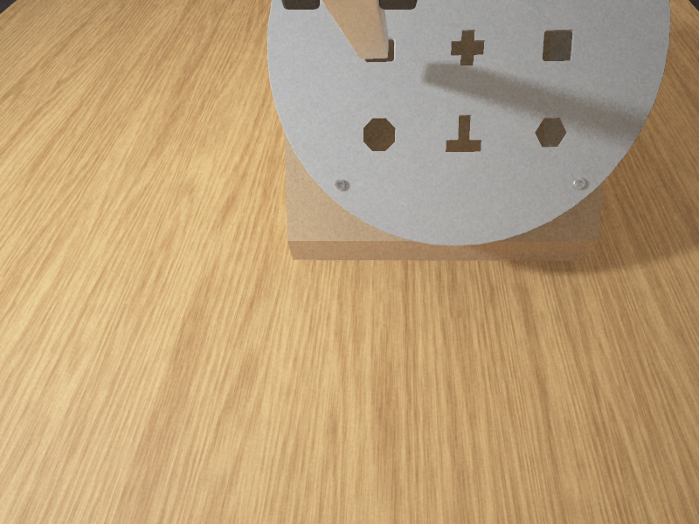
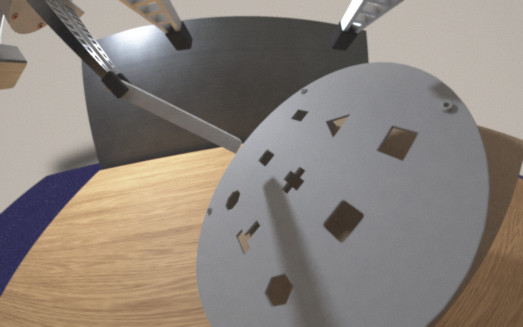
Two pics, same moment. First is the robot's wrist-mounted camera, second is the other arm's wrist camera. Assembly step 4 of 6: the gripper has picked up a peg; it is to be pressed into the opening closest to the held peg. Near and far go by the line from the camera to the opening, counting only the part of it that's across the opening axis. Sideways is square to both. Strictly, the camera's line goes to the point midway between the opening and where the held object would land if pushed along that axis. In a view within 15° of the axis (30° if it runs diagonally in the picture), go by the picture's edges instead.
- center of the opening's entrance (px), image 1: [379, 50]
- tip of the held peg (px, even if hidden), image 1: [373, 47]
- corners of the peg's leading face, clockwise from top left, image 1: [360, 37], [387, 35], [386, 57], [360, 58]
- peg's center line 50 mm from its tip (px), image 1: [363, 18]
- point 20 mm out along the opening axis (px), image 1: [380, 32]
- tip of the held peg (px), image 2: [237, 146]
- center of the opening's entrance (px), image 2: [265, 157]
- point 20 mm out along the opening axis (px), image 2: [243, 140]
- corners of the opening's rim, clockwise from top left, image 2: [266, 149], [274, 154], [264, 166], [258, 160]
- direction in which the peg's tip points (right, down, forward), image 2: [0.83, 0.41, 0.39]
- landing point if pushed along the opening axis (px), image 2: [259, 162]
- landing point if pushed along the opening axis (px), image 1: [373, 62]

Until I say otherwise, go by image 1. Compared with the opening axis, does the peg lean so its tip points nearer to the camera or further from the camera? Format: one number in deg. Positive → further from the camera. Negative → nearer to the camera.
10

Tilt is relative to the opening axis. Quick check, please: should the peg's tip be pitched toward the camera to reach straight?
Yes

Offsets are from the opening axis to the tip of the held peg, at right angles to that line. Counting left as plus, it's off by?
2.7 mm

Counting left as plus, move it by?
-2.7 mm

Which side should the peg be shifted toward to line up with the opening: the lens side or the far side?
the far side

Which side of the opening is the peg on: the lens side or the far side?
the lens side

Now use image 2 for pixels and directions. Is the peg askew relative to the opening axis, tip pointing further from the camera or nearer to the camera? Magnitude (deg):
nearer, 4°

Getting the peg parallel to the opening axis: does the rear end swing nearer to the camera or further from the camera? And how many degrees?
nearer, 4°

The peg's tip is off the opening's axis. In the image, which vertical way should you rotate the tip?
Down

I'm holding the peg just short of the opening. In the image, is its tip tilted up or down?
Up
